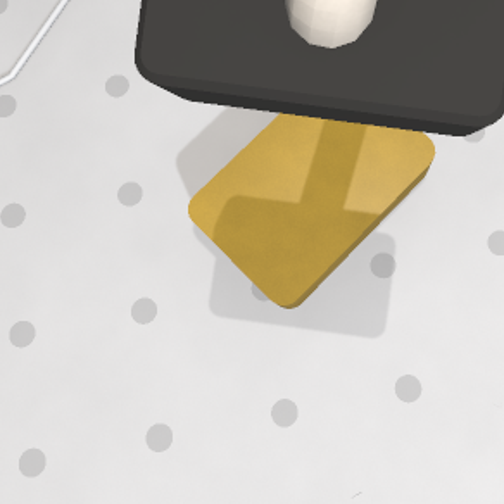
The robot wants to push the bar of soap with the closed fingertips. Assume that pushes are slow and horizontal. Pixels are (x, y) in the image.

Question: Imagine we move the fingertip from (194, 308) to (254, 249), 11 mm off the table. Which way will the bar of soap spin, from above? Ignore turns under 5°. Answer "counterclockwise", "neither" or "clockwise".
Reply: neither
